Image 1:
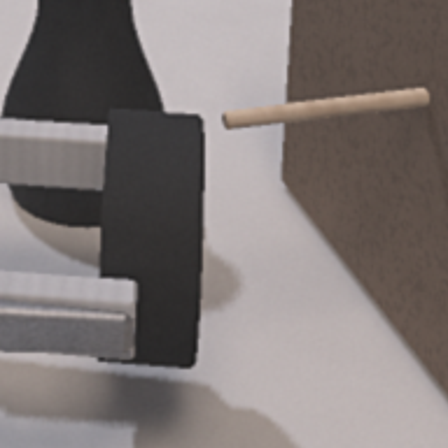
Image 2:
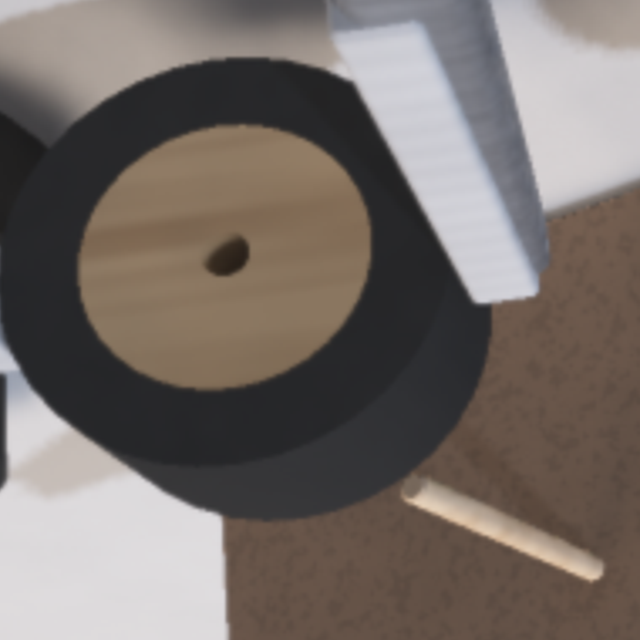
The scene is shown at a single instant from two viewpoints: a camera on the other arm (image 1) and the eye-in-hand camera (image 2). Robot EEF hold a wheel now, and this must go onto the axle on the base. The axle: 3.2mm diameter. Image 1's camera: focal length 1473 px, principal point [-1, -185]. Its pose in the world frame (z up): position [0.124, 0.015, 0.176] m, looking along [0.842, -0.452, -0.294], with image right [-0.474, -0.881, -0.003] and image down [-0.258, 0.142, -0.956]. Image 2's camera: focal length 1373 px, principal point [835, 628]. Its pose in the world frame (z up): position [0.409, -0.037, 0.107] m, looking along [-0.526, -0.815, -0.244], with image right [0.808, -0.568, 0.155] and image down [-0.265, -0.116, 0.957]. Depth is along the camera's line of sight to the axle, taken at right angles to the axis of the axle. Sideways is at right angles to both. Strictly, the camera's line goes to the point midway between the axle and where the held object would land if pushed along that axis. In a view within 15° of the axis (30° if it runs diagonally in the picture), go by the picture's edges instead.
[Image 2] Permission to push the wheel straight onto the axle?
Not yet. Tilt the wheel's tail end 11° down in the image and 16° farther from the camera, pivoting on its leading end. Shift the wheel 8.7 mm down in the image and 16.9 mm closer to the camera. Then slide it straight on.
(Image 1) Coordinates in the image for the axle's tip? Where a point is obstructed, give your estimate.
[224, 120]
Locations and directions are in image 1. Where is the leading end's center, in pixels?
[199, 239]
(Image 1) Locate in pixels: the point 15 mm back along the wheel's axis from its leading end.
[109, 232]
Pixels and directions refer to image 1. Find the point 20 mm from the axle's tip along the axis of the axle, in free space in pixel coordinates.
[111, 133]
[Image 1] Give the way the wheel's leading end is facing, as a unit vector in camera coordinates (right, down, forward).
[0.99, 0.04, -0.11]
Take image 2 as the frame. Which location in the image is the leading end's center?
[292, 332]
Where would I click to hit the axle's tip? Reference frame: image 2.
[412, 486]
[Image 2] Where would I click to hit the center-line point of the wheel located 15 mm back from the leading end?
[229, 258]
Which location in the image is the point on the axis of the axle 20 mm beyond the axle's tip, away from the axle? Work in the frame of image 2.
[273, 424]
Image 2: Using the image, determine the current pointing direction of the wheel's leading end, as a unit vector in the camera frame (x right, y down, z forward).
[0.00, 0.24, 0.97]
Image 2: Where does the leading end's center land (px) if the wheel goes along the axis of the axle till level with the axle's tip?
[336, 356]
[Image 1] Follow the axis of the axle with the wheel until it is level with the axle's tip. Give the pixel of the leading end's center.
[237, 234]
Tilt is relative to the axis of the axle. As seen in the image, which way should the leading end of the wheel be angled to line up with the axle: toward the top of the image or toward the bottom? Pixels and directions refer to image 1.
top
